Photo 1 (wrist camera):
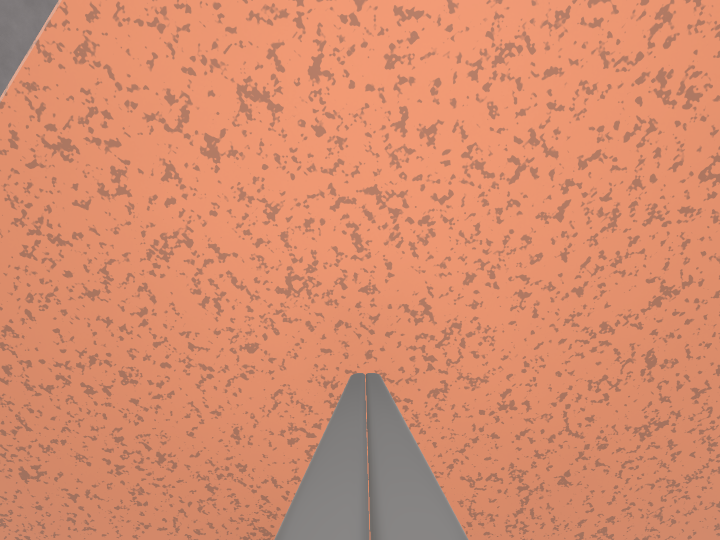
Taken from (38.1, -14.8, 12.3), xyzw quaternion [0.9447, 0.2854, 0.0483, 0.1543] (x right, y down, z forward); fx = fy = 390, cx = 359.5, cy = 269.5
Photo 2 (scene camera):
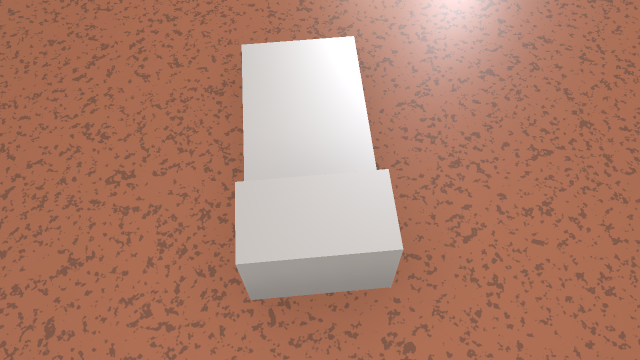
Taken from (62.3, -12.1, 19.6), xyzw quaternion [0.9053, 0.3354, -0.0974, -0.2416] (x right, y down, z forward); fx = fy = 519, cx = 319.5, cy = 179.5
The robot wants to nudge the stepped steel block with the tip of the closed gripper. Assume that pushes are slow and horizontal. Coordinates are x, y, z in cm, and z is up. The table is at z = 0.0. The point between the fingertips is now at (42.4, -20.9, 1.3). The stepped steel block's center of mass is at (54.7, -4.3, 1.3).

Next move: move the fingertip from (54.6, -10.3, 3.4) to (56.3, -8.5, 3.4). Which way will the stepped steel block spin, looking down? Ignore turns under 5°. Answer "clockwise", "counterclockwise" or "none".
counterclockwise
